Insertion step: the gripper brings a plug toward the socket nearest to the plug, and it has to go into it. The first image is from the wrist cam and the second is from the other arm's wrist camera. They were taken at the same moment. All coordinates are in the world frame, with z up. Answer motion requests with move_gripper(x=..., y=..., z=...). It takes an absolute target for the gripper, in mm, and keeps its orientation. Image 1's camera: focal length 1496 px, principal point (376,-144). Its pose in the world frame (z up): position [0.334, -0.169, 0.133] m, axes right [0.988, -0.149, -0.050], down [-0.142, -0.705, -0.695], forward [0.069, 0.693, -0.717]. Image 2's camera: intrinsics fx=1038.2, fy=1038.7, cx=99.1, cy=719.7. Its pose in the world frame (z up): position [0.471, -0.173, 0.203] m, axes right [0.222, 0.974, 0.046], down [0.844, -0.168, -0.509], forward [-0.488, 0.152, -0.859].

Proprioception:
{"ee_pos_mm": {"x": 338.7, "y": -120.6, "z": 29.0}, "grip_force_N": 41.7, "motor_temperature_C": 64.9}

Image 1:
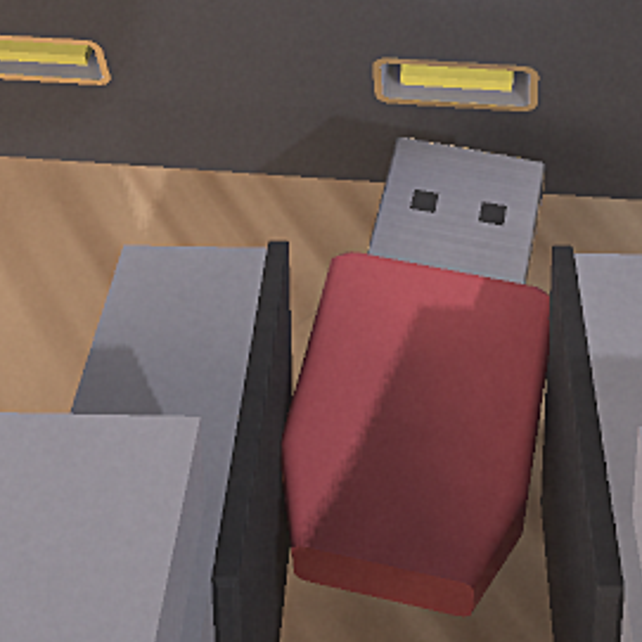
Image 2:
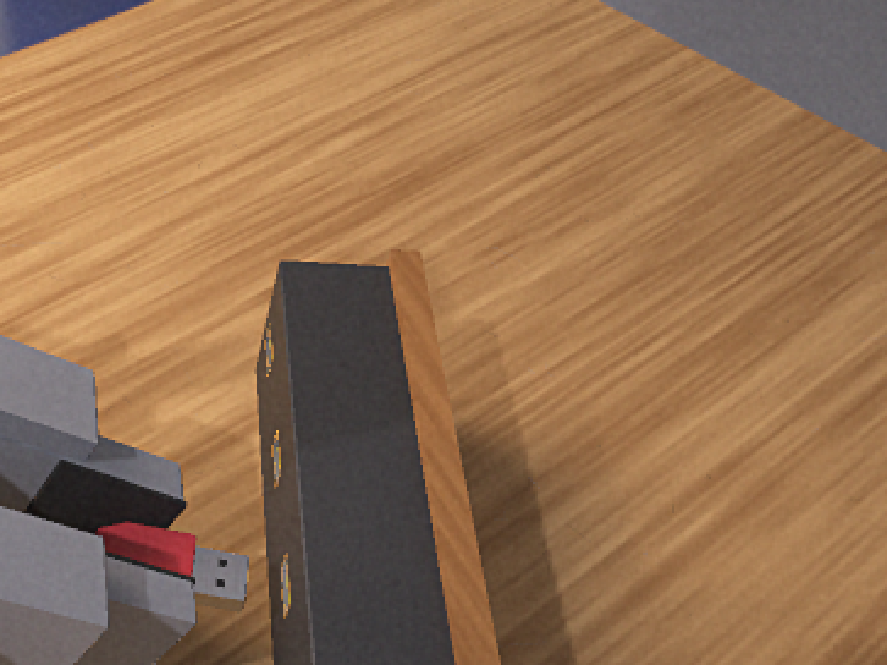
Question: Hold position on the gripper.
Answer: move_gripper(x=338.7, y=-120.6, z=29.0)
